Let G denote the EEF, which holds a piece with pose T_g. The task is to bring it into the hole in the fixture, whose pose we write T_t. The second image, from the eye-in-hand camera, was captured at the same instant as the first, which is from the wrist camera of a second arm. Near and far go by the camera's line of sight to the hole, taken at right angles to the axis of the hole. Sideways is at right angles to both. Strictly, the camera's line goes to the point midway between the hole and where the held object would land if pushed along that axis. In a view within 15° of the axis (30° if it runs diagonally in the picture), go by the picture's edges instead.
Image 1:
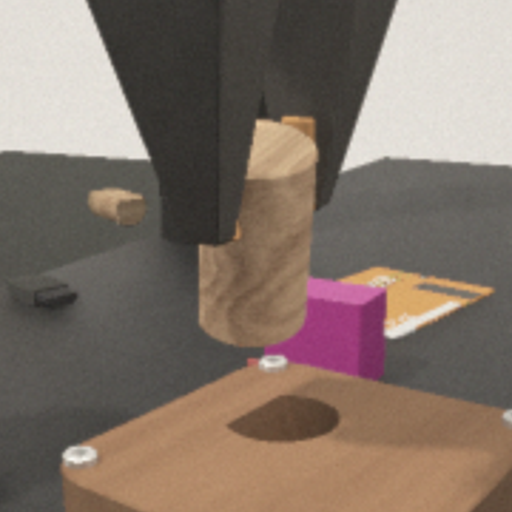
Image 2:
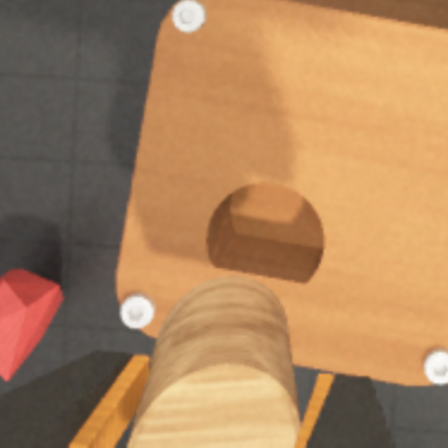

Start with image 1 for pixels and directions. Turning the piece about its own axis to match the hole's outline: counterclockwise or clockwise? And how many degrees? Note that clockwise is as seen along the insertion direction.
5 degrees clockwise
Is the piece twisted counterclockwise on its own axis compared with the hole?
Yes
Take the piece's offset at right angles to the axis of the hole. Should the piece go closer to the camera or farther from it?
Closer
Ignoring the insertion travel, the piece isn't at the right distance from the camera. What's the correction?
Bring it closer to the camera.
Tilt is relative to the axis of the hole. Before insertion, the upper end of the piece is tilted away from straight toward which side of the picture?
Right
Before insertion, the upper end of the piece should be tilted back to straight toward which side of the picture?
Left
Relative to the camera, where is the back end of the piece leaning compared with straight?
Toward the camera
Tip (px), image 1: [250, 315]
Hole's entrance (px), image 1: [282, 417]
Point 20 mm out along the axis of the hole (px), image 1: [282, 313]
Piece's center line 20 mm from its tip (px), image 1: [253, 221]
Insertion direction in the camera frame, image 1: [0.02, 0.98, 0.18]
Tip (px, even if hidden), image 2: [223, 341]
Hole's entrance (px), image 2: [265, 240]
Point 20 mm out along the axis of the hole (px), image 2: [227, 304]
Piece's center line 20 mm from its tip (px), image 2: [219, 401]
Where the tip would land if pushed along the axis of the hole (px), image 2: [259, 278]
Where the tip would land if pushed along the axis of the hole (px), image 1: [251, 409]
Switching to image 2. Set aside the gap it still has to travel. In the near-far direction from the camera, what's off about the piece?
It's too far from the camera.
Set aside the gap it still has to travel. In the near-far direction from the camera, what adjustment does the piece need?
Move it nearer the camera.
